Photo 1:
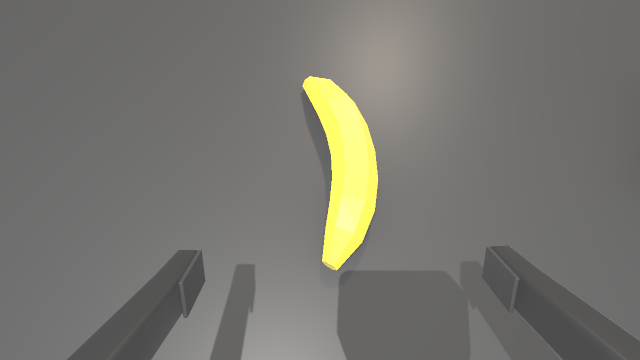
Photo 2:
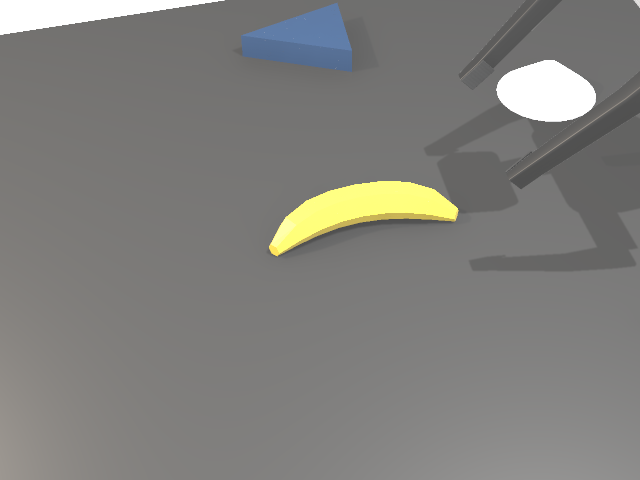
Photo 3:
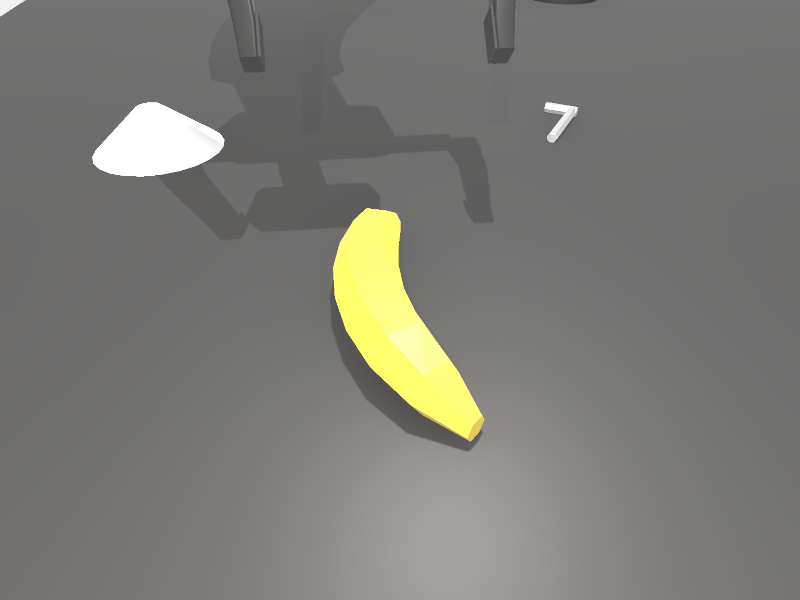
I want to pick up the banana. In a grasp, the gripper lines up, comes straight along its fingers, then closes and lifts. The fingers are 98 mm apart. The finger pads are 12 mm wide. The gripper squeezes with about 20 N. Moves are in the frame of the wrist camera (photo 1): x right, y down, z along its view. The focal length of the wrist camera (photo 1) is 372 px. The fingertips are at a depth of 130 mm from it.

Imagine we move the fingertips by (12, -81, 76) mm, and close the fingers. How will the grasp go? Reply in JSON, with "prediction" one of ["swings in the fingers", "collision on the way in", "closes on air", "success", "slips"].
{"prediction": "closes on air"}
